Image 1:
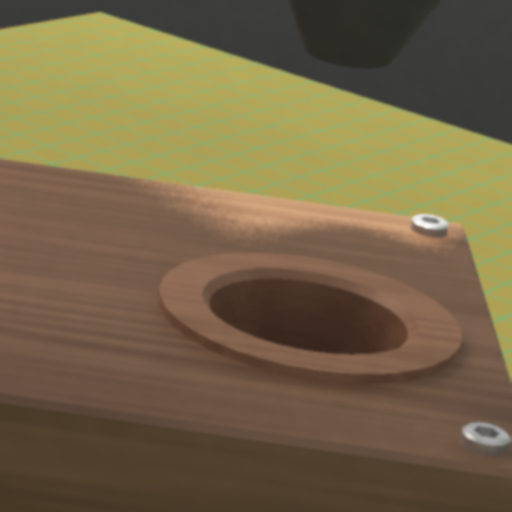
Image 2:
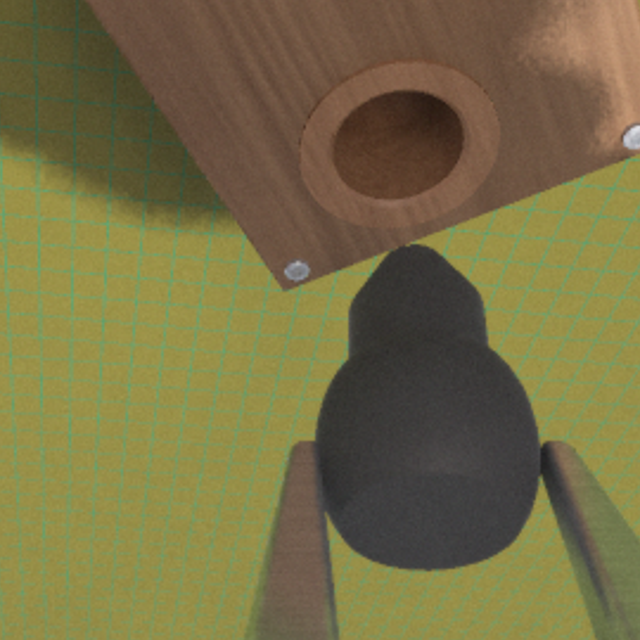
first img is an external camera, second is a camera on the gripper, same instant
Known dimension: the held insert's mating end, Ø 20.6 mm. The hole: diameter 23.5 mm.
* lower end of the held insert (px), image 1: (349, 52)
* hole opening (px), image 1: (309, 309)
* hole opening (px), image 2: (398, 151)
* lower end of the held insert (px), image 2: (412, 268)
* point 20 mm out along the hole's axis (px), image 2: (411, 224)
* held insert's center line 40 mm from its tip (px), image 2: (426, 472)
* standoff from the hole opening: 31.2 mm
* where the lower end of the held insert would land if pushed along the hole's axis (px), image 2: (391, 149)
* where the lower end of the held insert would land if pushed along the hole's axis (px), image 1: (301, 310)
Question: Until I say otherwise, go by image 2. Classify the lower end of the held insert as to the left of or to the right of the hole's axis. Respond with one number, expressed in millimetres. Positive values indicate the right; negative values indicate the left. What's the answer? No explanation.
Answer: -1.1
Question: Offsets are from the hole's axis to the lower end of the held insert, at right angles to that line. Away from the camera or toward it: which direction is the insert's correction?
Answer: Away from the camera.
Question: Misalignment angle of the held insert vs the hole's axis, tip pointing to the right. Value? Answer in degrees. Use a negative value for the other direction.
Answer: +4.0
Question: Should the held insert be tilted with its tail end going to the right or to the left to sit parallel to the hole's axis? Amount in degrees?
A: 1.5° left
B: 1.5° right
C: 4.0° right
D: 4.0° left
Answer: C
